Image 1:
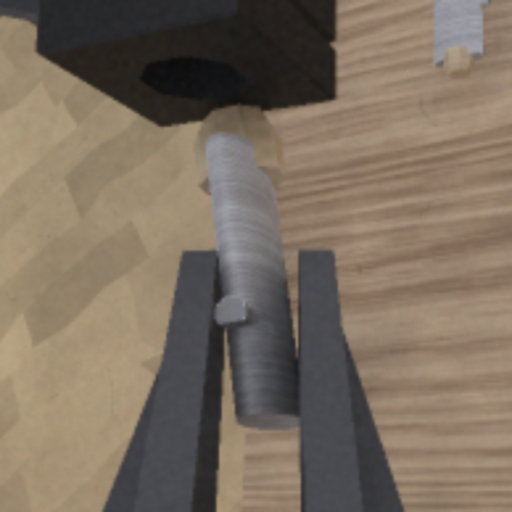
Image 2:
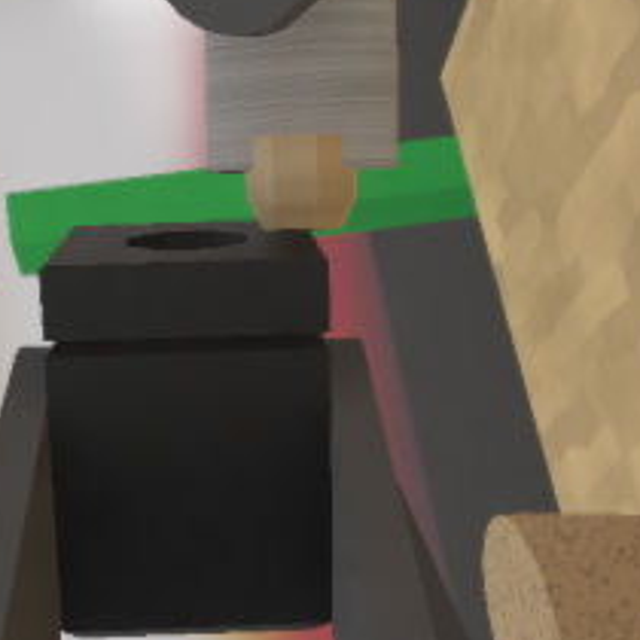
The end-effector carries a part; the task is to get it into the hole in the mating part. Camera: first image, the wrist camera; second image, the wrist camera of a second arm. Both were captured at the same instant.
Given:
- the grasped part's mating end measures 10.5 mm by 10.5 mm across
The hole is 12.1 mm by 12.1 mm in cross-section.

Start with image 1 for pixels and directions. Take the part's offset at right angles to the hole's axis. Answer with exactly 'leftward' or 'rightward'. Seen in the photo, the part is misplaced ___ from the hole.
rightward

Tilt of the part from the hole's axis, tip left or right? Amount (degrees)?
Left, 8°

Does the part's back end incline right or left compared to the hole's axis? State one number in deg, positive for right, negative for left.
8

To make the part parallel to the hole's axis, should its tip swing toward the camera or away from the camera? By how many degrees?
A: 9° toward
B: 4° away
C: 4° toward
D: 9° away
C

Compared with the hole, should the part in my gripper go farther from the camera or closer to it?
It should go closer to the camera.
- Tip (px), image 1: [235, 118]
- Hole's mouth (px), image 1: [193, 79]
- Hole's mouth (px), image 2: [186, 239]
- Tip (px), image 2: [302, 229]
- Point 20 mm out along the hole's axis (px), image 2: [179, 35]
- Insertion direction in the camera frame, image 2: [0.03, 0.97, 0.22]
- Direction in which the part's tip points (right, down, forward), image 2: [0.02, 1.00, 0.06]
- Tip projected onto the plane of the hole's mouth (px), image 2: [302, 237]
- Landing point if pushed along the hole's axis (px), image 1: [235, 112]
